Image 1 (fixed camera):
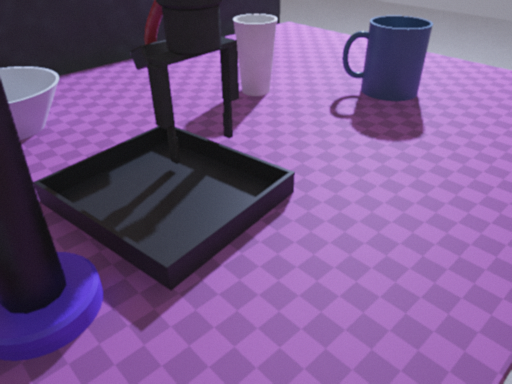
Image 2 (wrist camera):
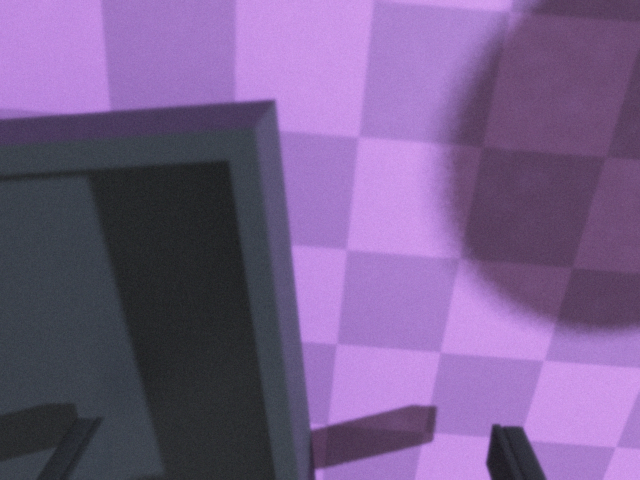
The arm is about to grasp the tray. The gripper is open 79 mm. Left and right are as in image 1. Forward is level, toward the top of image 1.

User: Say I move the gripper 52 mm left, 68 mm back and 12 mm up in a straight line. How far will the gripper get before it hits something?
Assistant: About 39 mm
